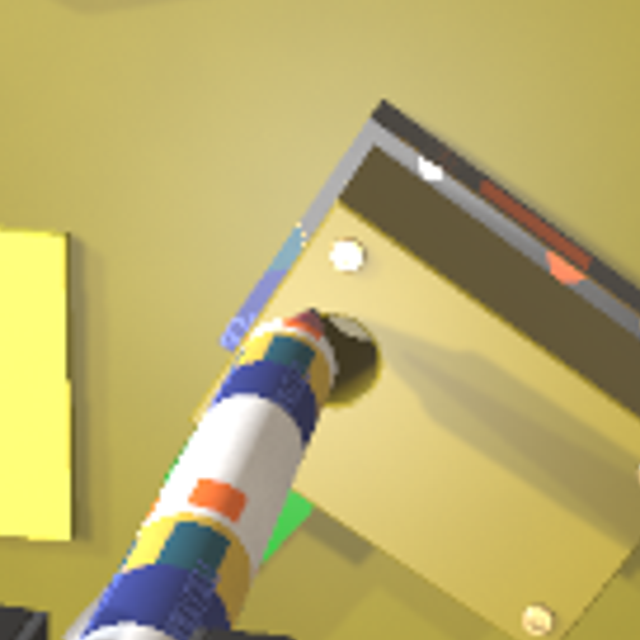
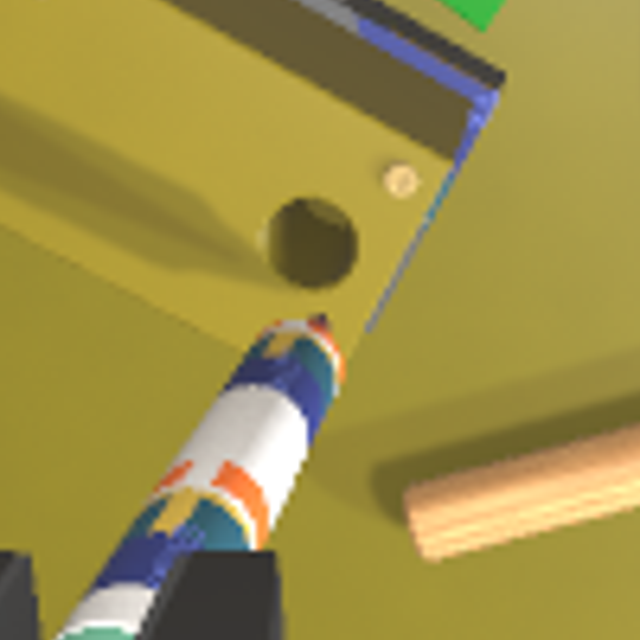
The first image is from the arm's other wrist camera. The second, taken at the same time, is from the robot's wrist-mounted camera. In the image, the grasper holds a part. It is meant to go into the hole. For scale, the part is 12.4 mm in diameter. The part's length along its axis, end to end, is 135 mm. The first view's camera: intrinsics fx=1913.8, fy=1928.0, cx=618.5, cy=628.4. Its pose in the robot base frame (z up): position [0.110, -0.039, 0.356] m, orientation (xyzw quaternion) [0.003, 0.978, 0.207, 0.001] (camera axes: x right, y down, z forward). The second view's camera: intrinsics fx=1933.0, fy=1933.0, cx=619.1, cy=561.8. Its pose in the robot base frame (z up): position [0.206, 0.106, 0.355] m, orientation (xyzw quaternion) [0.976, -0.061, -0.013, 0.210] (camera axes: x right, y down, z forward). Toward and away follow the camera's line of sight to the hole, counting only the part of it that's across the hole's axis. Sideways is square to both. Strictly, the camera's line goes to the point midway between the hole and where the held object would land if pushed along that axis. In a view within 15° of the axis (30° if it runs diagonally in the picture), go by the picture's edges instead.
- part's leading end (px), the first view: (314, 311)
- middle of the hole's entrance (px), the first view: (333, 361)
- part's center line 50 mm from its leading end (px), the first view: (255, 435)
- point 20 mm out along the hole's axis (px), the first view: (313, 402)
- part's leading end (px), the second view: (323, 318)
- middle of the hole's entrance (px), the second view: (309, 244)
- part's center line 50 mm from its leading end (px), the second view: (261, 426)
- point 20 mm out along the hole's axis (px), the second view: (287, 283)
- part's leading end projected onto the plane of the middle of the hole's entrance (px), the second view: (329, 304)
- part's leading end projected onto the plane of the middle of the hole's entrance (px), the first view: (321, 300)

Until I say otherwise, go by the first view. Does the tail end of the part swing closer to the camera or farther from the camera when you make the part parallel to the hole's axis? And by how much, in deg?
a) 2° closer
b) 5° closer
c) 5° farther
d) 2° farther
a

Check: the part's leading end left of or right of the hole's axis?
left

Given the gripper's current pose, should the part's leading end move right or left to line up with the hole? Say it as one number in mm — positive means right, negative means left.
5.7

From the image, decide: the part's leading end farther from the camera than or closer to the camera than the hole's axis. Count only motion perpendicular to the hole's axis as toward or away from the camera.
closer

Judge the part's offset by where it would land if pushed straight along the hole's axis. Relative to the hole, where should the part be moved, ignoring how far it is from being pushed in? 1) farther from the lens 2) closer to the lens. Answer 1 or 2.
1
